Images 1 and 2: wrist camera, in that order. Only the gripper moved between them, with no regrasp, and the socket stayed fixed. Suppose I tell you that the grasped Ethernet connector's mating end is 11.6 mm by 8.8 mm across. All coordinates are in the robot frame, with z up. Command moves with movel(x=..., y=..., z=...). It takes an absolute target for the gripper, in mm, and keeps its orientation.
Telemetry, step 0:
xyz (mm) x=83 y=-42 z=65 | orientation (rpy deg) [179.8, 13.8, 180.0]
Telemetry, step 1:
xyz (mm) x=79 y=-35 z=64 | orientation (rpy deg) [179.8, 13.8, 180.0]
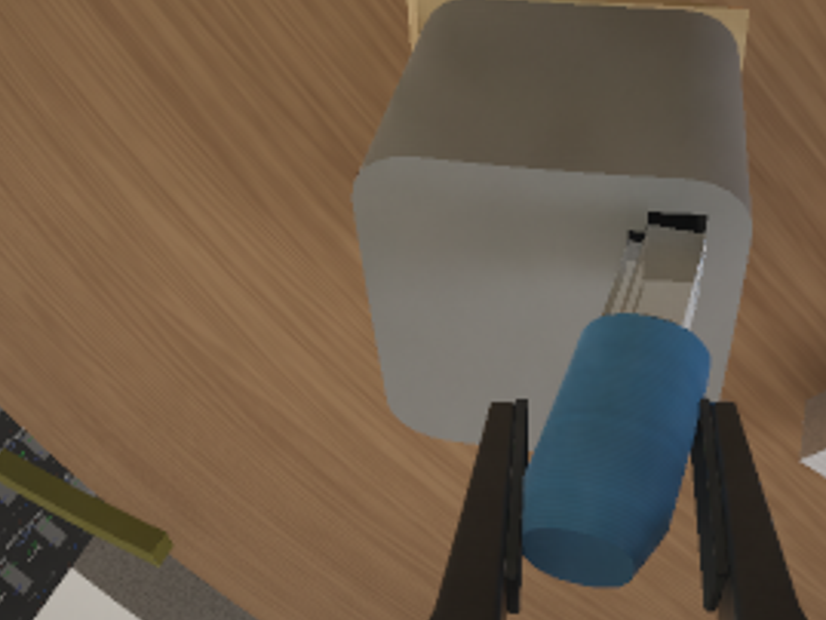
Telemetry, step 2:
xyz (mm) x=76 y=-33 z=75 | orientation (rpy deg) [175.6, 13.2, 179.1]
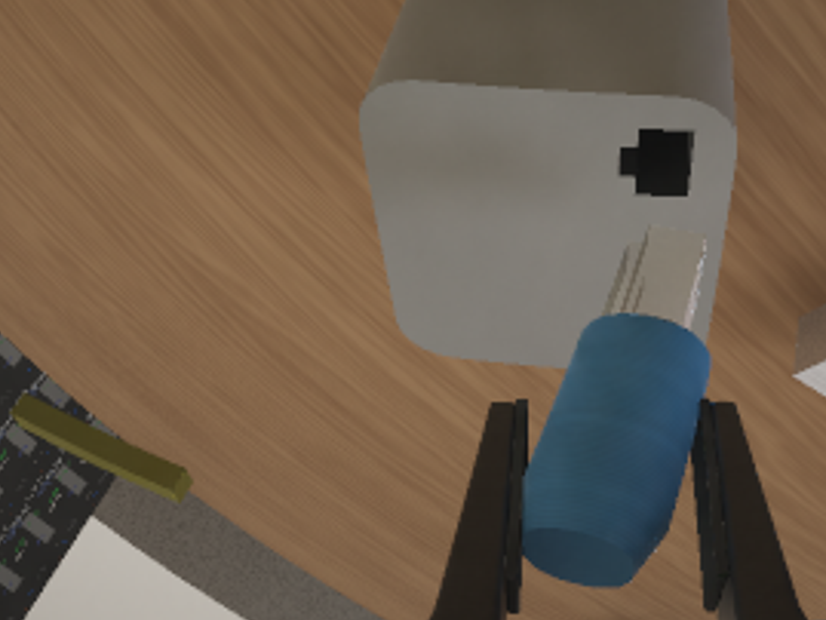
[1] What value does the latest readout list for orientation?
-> [175.6, 13.2, 179.1]
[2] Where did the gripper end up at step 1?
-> x=79 y=-35 z=64
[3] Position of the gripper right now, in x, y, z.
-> x=76 y=-33 z=75
